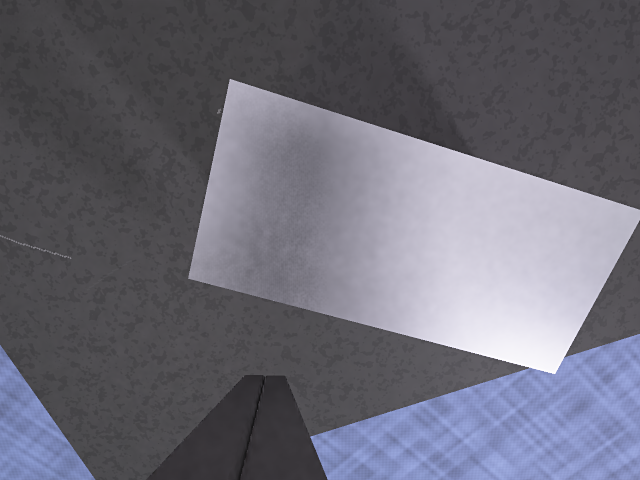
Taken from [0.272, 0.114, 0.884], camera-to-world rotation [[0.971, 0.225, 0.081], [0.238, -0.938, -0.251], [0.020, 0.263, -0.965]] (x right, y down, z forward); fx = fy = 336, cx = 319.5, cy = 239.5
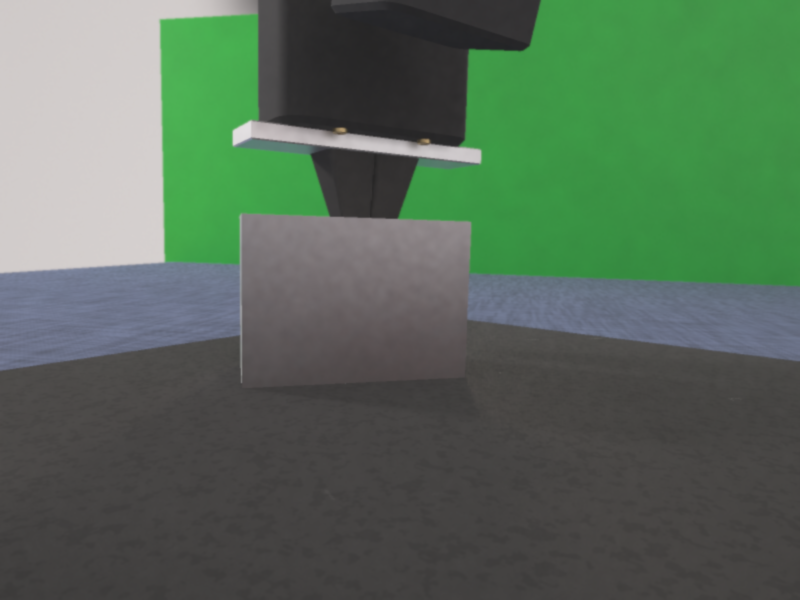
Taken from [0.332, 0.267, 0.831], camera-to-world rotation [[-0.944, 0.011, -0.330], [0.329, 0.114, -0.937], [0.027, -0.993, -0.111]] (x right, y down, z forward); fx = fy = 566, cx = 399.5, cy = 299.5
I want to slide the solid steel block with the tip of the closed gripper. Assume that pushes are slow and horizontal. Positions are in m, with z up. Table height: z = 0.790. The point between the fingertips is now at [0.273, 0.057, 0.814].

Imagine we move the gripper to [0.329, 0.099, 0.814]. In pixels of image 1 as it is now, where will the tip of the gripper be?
[544, 276]

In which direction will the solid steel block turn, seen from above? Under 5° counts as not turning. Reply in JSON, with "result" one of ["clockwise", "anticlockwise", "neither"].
{"result": "anticlockwise"}

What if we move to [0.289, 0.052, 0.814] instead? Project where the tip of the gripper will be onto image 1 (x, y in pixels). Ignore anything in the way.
[324, 411]

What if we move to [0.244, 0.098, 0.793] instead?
[200, 180]
